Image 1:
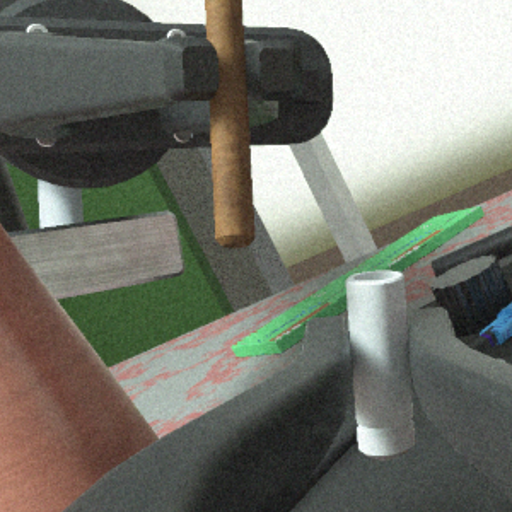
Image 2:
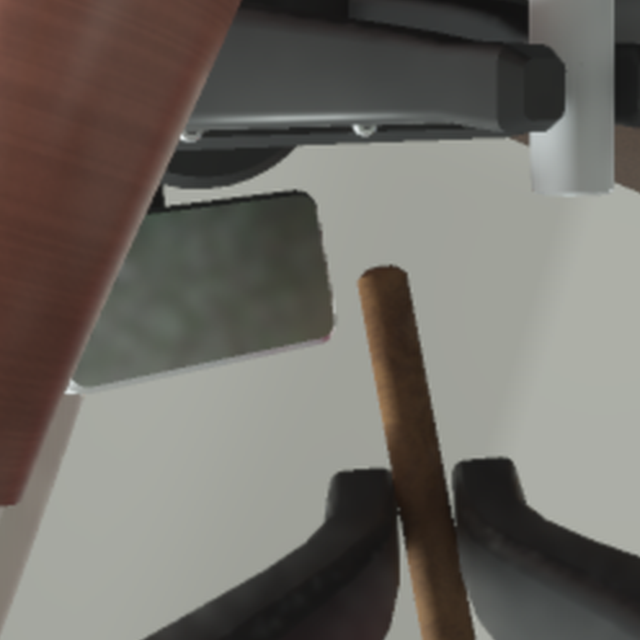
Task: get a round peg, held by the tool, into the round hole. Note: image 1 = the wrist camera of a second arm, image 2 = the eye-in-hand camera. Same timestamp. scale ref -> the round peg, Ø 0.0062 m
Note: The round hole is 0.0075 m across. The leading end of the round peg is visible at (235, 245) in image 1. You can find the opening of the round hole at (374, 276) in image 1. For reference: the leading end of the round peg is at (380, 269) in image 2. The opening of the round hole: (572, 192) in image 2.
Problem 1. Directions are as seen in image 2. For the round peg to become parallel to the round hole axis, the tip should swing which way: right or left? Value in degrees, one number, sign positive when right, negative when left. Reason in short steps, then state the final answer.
Tip at (380, 269)
30 mm back along its center line: (425, 512)
If it were straight, that would be at (388, 504)
The difference has a component of 41.6 px right
At about 8.2 px/mm, that's 41.6 / 8.2 = 5.1 mm
Its tail end leans asin(5.1 / 30) = 10° that way, so its tip points left
So: 10
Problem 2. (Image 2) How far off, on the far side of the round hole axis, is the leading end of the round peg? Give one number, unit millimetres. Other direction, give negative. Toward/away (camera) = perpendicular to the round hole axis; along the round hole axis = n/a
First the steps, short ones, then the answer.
Image 2: tip at (380, 269), round hole at (572, 192)
Image 1: tip at (235, 245), round hole at (374, 276)
Let g be the gap along the axis, d the offset away from image 2's camera, and s the offset to the right in image 2
s ≈ -23.9 mm
In image 2 it looks 9.2 mm out along the axis: 1.0 g - 0.09 d - 0.01 s = 9.2
In image 1 it looks -21.9 mm across the axis (right is positive): 0.47 d + 0.88 s = -21.9
Solving: g = 8.8 mm, d = -1.8 mm
So: -1.8
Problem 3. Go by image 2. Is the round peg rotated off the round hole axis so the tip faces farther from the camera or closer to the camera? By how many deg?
Farther, 21 degrees
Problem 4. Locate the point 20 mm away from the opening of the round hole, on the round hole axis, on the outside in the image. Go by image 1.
(366, 164)
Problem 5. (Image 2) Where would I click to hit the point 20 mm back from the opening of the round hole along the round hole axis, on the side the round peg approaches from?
(574, 350)
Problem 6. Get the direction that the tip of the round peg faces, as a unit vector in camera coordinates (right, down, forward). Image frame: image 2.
[-0.21, -0.97, 0.16]
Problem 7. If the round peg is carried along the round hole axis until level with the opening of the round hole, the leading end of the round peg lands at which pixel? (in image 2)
(378, 196)
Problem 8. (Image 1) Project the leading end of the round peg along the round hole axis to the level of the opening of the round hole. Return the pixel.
(241, 299)
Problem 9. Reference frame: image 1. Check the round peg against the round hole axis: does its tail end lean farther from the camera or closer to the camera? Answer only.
Farther
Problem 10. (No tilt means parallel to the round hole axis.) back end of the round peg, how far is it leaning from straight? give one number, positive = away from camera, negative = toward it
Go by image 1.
+23°
